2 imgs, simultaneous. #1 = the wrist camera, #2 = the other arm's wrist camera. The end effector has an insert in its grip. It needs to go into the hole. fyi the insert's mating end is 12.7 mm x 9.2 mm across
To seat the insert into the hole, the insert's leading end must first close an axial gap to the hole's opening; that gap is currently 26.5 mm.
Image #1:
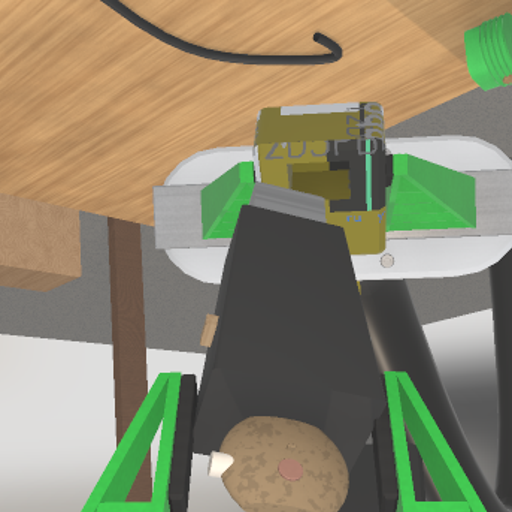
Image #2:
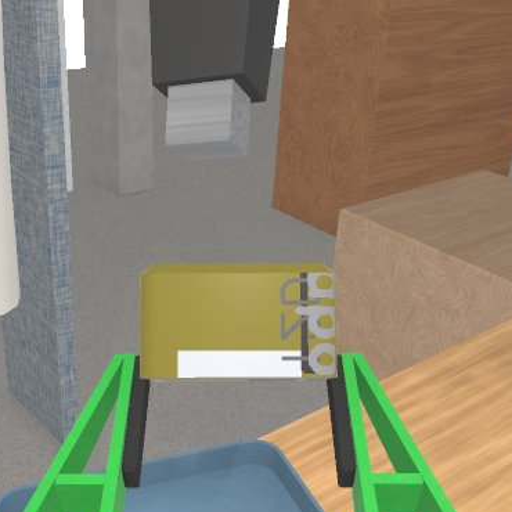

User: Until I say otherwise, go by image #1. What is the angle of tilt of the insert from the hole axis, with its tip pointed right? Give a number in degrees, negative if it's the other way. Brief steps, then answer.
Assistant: Tip at [283, 208]
50 mm back along its center line: [284, 416]
If it were straight, that would be at [267, 423]
The difference has a component of 17.0 px right
At about 7.14 px/mm, that's 17.0 / 7.14 = 2.4 mm
Its back end leans asin(2.4 / 50) = 3° that way, so its tip points left
Final answer: -3

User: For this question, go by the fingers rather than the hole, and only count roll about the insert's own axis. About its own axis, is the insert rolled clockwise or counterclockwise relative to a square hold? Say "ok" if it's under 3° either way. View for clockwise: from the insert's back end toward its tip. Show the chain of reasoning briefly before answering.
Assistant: Across its tip, its midline runs from [250, 201] to [314, 216]
Square in the fingers, that would run from [249, 209] to [316, 208]
So it's rolled about 16° clockwise
Final answer: clockwise

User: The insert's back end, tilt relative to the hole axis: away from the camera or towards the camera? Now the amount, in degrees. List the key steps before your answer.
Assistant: If it were straight, the insert would be seen about 36° from end-on
It's seen about 35° from end-on
Its back end leans 36 - 35 = 1° towards the camera, so its tip points away from the camera
Final answer: 1° towards

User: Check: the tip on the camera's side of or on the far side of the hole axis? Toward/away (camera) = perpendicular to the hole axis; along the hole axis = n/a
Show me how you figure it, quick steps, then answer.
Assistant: Image #1: tip at [283, 208], hole at [319, 181]
Image #2: tip at [207, 150], hole at [236, 283]
Let g be the gap along the axis, d the offset away from image #1's camera, and s the offset to the right in image #1
s ≈ -6.8 mm
In image #1 it looks 4.9 mm out along the axis: 0.57 g + 0.82 d + 0.03 s = 4.9
In image #2 it looks 24.5 mm out along the axis: 0.99 g + 0.14 d + 0.02 s = 24.5
Solving: g = 26.6 mm, d = -12.3 mm
Final answer: camera's side

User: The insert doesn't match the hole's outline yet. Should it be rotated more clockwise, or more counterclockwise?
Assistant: It should be rotated more counterclockwise.

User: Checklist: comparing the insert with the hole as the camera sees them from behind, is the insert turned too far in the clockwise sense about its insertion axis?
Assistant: Yes

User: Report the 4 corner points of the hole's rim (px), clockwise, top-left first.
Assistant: [286, 163], [349, 160], [350, 198], [290, 201]

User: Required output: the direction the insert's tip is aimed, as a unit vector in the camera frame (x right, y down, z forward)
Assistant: [0.00, -0.70, 0.71]

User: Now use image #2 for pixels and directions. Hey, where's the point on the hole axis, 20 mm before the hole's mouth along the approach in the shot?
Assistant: [236, 165]

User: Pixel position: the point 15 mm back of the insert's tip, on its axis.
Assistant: [211, 72]

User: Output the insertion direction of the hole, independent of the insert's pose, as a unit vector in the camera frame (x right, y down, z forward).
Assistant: [0.00, 1.00, -0.08]

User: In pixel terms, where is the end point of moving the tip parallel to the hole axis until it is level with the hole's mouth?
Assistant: [207, 293]

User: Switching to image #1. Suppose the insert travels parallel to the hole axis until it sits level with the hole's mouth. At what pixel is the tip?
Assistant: [289, 129]
